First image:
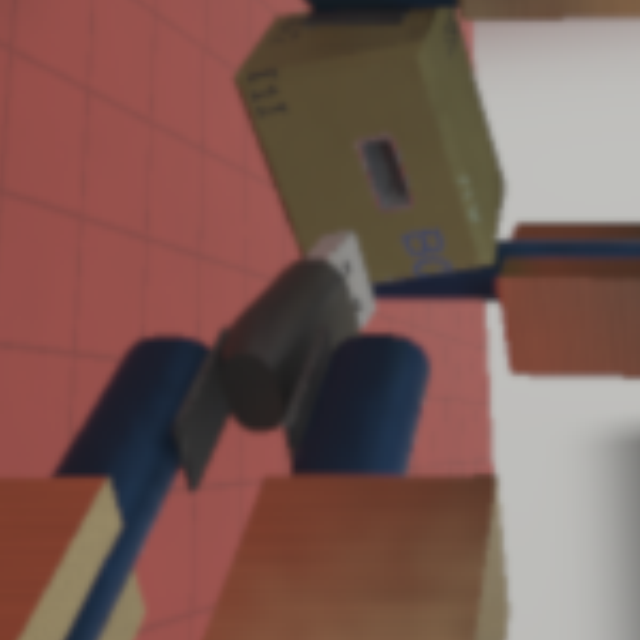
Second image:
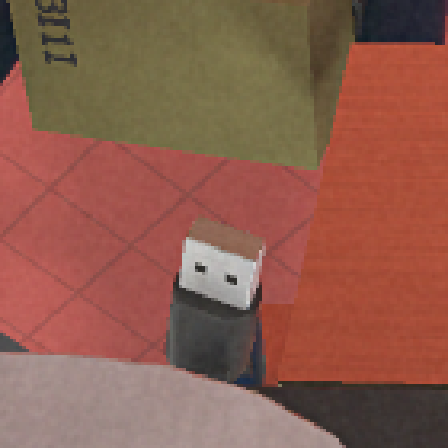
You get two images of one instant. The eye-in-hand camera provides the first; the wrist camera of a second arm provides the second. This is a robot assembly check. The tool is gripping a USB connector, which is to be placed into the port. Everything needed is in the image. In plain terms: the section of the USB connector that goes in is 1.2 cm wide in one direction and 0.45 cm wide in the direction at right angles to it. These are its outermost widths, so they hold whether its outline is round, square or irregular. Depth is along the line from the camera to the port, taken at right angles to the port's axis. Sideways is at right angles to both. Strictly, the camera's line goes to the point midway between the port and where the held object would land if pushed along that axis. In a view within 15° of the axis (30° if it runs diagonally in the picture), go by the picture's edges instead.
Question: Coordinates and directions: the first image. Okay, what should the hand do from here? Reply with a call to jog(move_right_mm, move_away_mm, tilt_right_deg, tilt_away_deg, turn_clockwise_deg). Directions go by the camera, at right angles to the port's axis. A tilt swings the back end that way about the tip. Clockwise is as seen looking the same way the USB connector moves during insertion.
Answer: jog(-0.1, -0.1, 9, 9, 2)
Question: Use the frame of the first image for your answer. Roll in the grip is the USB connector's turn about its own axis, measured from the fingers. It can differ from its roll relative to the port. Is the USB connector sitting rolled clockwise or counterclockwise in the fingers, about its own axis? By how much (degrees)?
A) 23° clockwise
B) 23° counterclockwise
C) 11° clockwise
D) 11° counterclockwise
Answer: D
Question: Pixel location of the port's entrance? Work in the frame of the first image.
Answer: (385, 173)
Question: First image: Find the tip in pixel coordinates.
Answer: (350, 272)
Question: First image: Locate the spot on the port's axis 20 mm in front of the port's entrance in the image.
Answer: (360, 242)
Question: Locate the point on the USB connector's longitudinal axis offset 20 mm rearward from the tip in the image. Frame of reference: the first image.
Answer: (298, 336)
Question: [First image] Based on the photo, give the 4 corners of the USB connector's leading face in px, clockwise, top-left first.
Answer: (323, 235), (354, 230), (376, 309), (346, 314)
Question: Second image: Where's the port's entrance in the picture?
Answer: (210, 97)
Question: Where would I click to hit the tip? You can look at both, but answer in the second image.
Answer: (226, 237)
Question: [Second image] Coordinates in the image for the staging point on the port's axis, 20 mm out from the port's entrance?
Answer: (221, 201)
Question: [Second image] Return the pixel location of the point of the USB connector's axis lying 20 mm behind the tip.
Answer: (213, 317)
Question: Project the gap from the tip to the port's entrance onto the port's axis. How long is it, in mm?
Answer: 27.5 mm
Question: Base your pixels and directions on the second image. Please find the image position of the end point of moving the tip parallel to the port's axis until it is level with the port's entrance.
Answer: (211, 97)
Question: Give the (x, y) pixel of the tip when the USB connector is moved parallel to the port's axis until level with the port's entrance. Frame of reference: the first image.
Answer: (386, 174)
